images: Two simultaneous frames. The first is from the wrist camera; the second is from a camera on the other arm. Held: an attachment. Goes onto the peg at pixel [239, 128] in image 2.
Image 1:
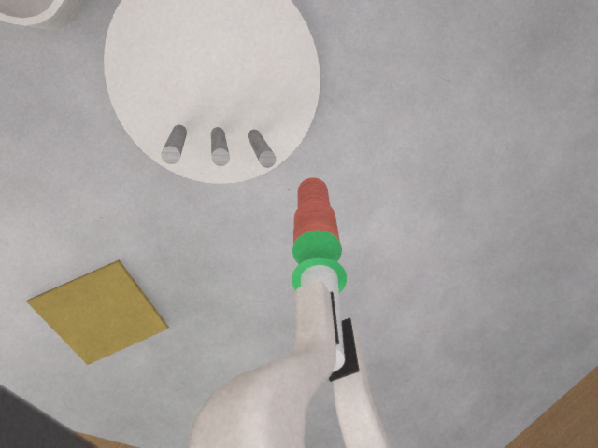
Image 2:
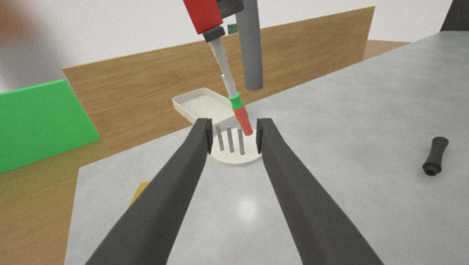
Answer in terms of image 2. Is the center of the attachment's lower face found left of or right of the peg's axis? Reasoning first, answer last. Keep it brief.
Leading end at (248, 133), peg at (239, 128)
Gap along the axis ≈ 2.9 mm
Pushed straight on, it lands at (249, 134)
Its miss has a component of 8.8 px right
Scale that way ≈ 0.69 px/mm
Offset = 8.8 / 0.69 = 12.8 mm
So: right
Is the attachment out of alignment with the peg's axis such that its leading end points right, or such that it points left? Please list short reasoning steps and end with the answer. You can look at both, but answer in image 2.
Leading end at (248, 133)
50 mm back along its center line: (236, 102)
If it were straight, that would be at (246, 100)
The difference has a component of 9.7 px left
At about 0.8 px/mm, that's 9.7 / 0.8 = 12.1 mm
Its rear end leans asin(12.1 / 50) = 14° that way, so its leading end points right
So: right
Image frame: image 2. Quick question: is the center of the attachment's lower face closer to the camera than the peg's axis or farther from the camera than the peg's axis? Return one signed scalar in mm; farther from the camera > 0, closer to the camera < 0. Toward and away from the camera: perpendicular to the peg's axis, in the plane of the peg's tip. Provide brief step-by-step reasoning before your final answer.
Image 2: leading end at (248, 133), peg at (239, 128)
Image 1: leading end at (312, 191), peg at (267, 159)
Let g be the gap along the axis, d the offset away from image 2's camera, and s the offset to the right in image 2
s ≈ 12.7 mm
In image 2 it looks -8.4 mm out along the axis: 0.85 g + 0.53 d - 0.01 s = -8.4
In image 1 it looks 21.5 mm out along the axis: 0.28 g - 0.95 d + 0.12 s = 21.5
Solving: g = 2.9 mm, d = -20.2 mm
So: -20.2
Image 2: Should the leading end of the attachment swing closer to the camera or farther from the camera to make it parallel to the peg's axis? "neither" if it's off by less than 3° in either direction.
neither
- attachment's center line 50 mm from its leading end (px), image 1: (317, 259)
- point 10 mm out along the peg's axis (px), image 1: (271, 165)
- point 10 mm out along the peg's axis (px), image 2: (238, 122)
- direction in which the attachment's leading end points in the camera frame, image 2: [0.35, 0.77, 0.54]
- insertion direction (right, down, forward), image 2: [0.11, 0.83, 0.55]
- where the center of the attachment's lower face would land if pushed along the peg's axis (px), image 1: (311, 189)
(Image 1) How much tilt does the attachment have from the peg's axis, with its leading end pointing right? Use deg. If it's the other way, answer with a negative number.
13
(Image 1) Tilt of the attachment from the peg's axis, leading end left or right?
right
